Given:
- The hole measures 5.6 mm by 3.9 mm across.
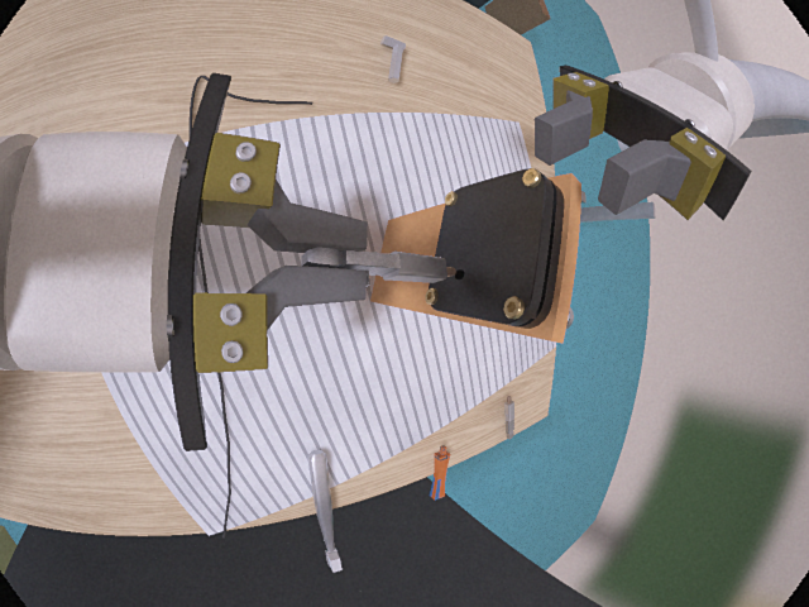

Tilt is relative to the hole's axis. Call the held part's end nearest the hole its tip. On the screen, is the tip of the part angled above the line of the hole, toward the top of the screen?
Yes
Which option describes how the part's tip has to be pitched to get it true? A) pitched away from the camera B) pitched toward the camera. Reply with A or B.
B
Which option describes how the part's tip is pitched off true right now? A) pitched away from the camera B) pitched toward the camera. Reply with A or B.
A
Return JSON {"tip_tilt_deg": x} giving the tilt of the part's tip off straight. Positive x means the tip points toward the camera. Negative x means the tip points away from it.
{"tip_tilt_deg": -9}
